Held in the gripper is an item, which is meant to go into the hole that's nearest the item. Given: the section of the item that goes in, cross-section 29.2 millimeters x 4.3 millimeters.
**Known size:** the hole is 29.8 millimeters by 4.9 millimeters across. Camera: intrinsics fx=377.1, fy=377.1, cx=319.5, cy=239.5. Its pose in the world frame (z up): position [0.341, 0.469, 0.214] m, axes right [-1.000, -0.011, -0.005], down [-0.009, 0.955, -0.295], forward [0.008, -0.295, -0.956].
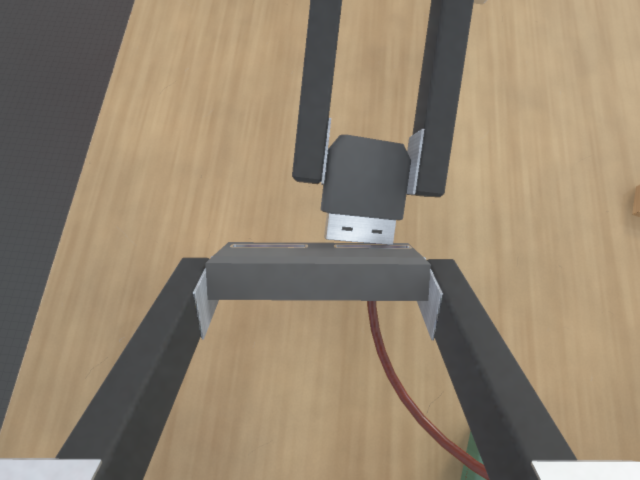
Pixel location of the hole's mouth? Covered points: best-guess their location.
(372, 246)
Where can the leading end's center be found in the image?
(358, 241)
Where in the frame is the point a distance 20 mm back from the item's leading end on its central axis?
(365, 193)
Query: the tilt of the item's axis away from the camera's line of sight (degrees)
84
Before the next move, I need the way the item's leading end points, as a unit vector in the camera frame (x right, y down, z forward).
[-0.11, 0.99, 0.12]
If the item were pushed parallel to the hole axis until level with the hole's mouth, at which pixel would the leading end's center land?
(358, 246)
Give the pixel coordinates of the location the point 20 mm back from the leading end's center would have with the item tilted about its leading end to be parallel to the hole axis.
(360, 193)
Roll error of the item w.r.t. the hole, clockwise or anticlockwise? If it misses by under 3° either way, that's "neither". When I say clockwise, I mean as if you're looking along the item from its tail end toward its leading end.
Anticlockwise
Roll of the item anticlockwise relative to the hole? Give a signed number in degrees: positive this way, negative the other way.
14
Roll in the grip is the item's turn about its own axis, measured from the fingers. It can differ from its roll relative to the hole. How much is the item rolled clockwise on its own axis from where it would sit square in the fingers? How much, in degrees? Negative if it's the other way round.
-14
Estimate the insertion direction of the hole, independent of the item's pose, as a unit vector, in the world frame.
[0.00, 0.88, -0.48]
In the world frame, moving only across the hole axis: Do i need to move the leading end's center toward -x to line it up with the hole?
Yes
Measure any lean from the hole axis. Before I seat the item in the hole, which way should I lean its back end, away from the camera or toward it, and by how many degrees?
Toward the camera, by 6 degrees.
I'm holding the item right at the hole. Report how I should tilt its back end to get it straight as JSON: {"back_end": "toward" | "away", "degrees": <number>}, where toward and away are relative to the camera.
{"back_end": "toward", "degrees": 6}
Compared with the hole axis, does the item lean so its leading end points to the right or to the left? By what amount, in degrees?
5° left
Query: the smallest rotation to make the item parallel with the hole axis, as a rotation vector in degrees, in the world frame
[-5, 3, 5]
